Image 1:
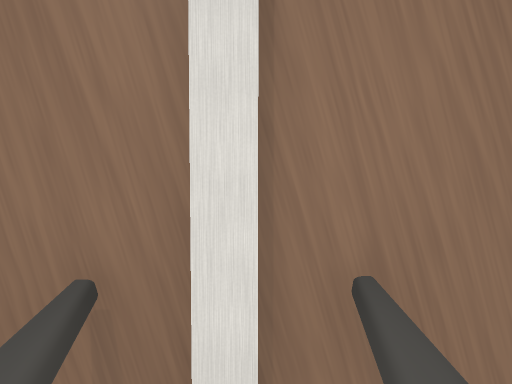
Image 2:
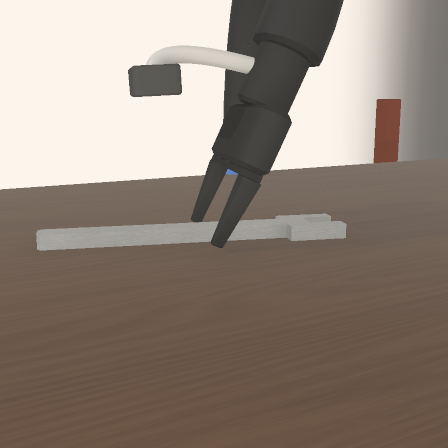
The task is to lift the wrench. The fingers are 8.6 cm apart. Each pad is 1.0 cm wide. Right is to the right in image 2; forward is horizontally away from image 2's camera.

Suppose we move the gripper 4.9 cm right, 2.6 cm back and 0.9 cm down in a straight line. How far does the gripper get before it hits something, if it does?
About 2.2 cm
